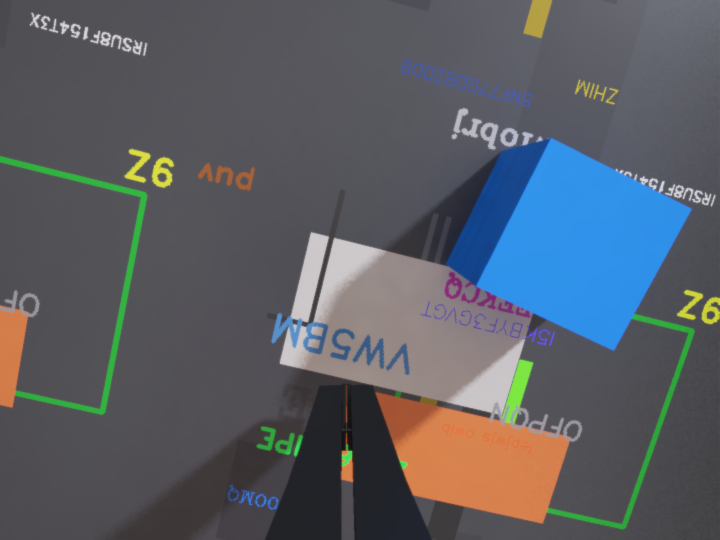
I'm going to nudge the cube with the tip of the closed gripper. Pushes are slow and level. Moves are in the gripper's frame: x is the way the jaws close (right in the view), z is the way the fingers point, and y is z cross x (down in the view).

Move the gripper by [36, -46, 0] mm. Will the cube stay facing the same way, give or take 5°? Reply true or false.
false

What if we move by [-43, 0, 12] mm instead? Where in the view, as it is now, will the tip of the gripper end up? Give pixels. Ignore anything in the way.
[203, 379]
